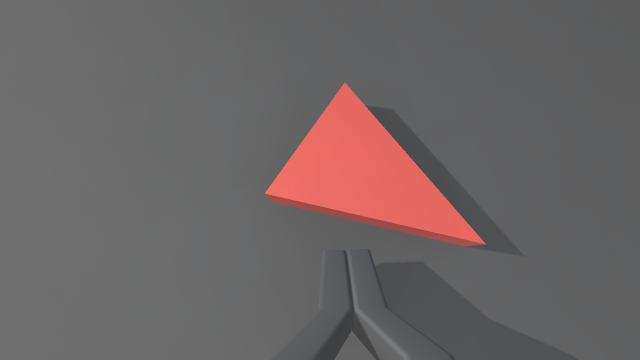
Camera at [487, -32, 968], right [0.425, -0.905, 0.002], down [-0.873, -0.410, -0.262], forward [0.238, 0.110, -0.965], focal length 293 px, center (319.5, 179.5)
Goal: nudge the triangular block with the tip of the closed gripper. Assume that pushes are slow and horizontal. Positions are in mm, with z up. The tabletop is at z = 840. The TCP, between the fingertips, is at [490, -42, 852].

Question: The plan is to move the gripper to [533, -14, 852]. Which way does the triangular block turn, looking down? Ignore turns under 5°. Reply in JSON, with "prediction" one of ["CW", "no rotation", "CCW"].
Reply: {"prediction": "CW"}

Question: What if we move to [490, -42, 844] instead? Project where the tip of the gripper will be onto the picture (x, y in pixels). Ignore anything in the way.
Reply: [344, 262]

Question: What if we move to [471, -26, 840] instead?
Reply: [290, 289]
